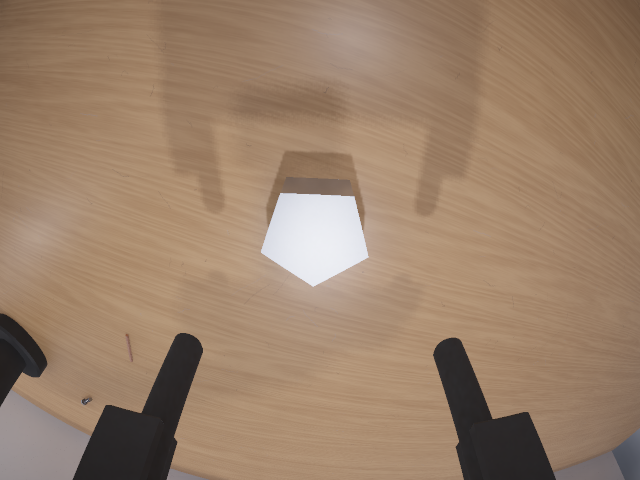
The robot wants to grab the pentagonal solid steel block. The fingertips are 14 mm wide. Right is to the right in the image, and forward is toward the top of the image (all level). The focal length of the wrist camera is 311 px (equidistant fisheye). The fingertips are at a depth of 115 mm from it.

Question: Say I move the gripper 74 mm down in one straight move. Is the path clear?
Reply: No.
